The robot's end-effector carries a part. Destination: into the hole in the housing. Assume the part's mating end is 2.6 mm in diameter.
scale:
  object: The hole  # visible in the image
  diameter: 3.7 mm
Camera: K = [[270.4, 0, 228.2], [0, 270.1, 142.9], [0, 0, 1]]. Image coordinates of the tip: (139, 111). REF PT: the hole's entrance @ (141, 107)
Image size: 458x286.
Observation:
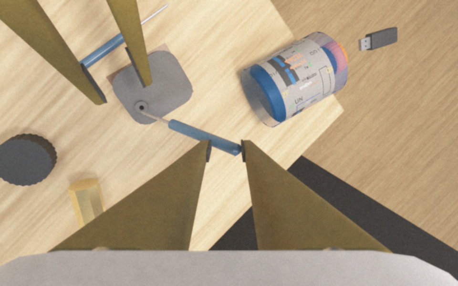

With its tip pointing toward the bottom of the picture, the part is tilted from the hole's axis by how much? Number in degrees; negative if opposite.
-7
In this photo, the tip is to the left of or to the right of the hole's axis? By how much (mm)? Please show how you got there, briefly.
Tip at (139, 111), hole at (141, 107)
Gap along the axis ≈ 0.3 mm
Pushed straight in, it lands at (139, 110)
Its miss has a component of 2.4 px left
Scale that way ≈ 1.33 px/mm
Offset = 2.4 / 1.33 = 1.8 mm
Final answer: 1.8 mm left
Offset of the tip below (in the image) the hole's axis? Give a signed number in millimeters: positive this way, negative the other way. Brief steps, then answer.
Tip at (139, 111), hole at (141, 107)
Gap along the axis ≈ 0.3 mm
Pushed straight in, it lands at (139, 110)
Its miss has a component of 3.1 px toward the bottom of the picture
Scale that way ≈ 1.26 px/mm
Offset = 3.1 / 1.26 = 2.5 mm
Final answer: +2.5
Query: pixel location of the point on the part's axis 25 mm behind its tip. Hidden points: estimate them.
(159, 119)
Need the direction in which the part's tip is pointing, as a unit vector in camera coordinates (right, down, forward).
[-0.78, -0.31, 0.55]
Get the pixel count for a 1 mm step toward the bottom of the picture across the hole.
1.3
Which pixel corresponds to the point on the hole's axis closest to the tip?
(141, 107)
